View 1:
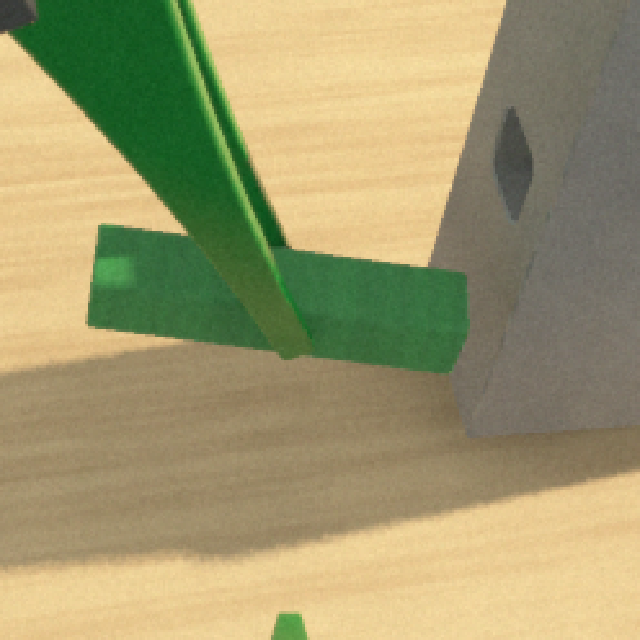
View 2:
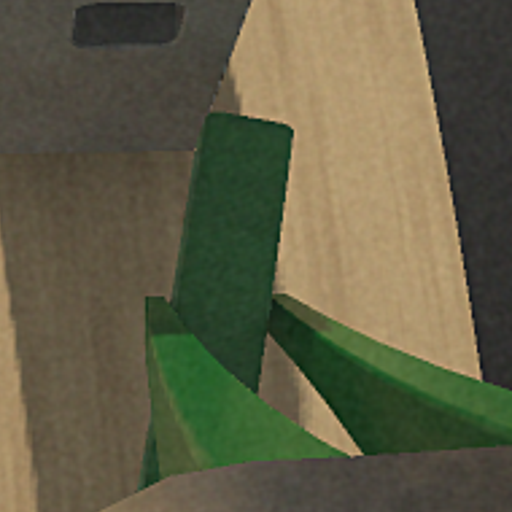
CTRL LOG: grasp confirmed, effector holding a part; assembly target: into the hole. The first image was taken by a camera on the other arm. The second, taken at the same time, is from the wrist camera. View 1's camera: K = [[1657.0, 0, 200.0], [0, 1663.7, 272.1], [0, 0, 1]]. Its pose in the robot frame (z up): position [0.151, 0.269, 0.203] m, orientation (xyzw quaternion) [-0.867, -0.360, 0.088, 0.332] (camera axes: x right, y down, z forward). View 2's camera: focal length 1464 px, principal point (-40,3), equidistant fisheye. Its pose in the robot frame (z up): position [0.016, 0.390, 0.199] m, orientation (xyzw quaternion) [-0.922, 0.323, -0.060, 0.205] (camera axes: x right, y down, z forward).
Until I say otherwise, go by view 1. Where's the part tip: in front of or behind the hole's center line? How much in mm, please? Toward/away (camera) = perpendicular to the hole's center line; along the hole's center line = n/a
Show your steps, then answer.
View 1: tip at (458,324), hole at (511,164)
View 2: tip at (244,133), hole at (128,26)
Let g be the gap along the axis, d the offset away from view 1's camera, and s the offset downward in view 1
s ≈ 23.7 mm
In view 1 it looks 8.8 mm out along the axis: 0.94 g + 0.34 d - 0.02 s = 8.8
In view 2 it looks 15.6 mm across the axis (right is positive): -0.71 d + 0.7 s = 15.6
Solving: g = 9.4 mm, d = 1.4 mm
Answer: behind, 1.4 mm

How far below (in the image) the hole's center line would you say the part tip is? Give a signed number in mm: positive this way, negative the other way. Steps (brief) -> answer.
Tip at (458,324), hole at (511,164)
Gap along the axis ≈ 9.3 mm
Pushed straight in, it lands at (516,320)
Its miss has a component of 155.6 px toward the bottom of the picture
Scale that way ≈ 6.57 px/mm
Offset = 155.6 / 6.57 = 23.7 mm
Answer: +23.7

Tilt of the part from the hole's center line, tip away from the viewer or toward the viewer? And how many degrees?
toward, 6°

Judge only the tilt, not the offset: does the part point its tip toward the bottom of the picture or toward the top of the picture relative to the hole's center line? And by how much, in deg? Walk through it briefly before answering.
Tip at (458,324)
50 mm back along its center line: (133,280)
If it were straight, that would be at (133,344)
The difference has a component of 63.4 px toward the top of the picture
At about 6.73 px/mm, that's 63.4 / 6.73 = 9.4 mm
Its rear end leans asin(9.4 / 50) = 11° that way, so its tip points toward the bottom of the picture
Answer: down, 11°
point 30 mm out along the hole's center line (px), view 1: (319,174)
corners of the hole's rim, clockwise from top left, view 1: (509,98), (535,166), (512,230), (489,163)
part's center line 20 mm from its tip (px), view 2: (225,268)
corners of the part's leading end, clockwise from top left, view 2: (211,109), (292,125), (276,155), (198,140)
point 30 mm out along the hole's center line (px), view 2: (138,249)
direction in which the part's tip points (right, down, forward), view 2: [0.21, -0.87, 0.45]
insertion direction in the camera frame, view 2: [0.00, -0.91, 0.42]
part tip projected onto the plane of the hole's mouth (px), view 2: (240,71)
